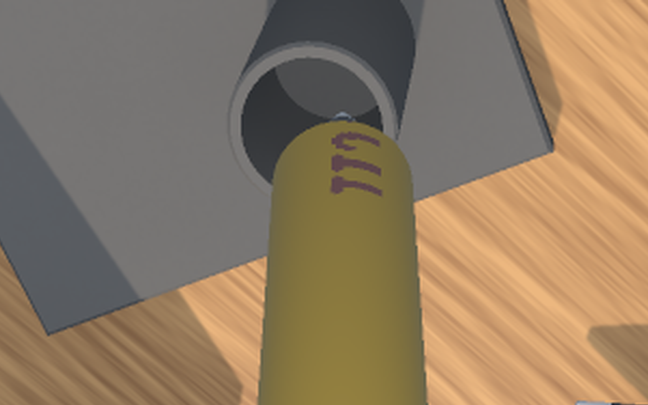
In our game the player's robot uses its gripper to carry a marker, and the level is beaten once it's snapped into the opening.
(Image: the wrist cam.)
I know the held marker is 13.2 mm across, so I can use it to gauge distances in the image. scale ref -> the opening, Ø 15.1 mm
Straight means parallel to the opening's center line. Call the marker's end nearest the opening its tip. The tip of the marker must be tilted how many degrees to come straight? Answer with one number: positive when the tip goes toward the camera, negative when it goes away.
-3°

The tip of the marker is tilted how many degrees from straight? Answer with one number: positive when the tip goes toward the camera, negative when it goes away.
+3°

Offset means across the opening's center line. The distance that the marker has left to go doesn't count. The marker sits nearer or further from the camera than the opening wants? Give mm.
Nearer, 4.5 mm.

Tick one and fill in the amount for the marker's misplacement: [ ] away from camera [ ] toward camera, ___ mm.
Toward camera, 4.5 mm

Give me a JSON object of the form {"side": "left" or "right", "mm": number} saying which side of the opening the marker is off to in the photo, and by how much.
{"side": "right", "mm": 2.7}

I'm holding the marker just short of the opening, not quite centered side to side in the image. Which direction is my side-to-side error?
Rightward.

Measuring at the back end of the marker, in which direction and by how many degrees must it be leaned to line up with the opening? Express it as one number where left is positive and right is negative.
+7°

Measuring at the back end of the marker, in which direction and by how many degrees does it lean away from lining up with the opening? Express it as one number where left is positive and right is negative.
-7°

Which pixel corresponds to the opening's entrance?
[311, 129]

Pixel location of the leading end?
[342, 118]

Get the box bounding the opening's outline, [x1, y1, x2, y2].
[240, 57, 383, 199]

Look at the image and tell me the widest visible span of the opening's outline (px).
145 px

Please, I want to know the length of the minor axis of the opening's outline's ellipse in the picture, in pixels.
138 px

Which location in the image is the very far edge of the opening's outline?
[291, 195]

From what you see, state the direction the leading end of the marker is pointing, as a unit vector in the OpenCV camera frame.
[0.00, -0.62, 0.79]

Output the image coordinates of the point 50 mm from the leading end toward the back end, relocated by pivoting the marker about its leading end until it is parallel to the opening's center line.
[283, 318]

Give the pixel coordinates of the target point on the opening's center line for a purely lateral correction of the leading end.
[304, 151]
